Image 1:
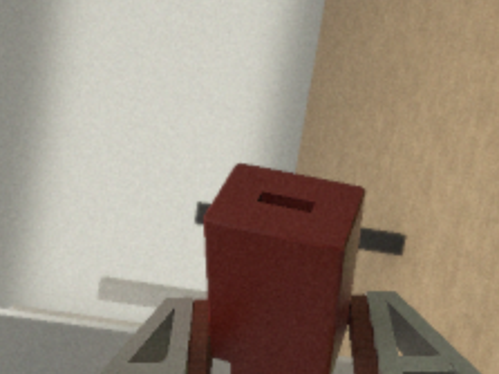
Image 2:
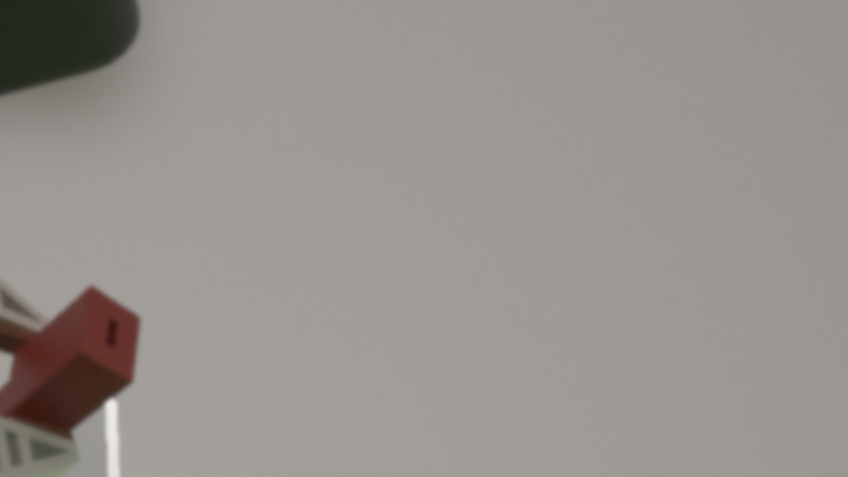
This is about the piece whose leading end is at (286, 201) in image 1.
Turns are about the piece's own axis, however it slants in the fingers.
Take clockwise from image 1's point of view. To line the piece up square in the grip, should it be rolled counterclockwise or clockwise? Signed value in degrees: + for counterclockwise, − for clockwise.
19
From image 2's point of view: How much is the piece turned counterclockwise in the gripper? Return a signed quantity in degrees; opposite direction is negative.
-19
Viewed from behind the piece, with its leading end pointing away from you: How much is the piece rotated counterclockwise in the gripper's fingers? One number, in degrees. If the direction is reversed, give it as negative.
19
